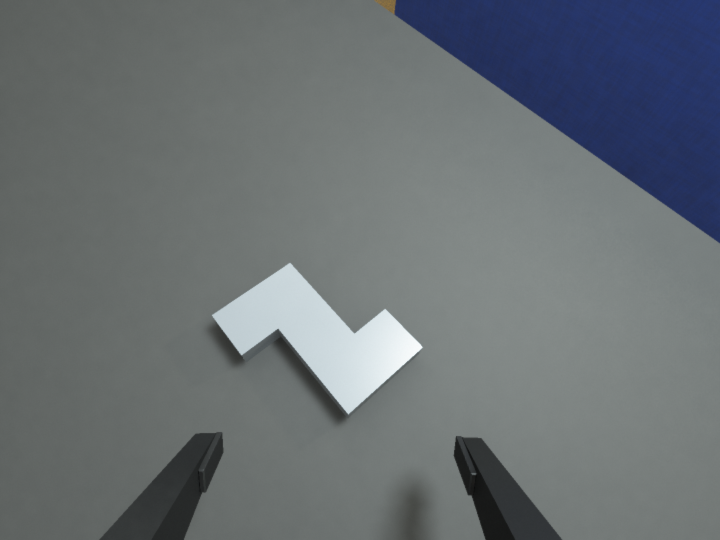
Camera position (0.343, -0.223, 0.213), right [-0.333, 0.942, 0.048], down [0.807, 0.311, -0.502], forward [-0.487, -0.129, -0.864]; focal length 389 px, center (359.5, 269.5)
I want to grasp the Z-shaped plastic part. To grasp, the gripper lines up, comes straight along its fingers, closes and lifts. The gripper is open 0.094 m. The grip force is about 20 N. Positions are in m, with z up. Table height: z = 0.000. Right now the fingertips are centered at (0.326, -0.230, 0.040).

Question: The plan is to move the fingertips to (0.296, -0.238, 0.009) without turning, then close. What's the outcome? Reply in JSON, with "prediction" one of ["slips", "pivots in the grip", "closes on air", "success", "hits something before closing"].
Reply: {"prediction": "slips"}

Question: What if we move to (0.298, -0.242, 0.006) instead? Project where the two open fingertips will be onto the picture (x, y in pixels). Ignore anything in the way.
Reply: (246, 386) and (426, 390)

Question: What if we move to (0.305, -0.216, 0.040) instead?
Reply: (276, 402) and (494, 406)
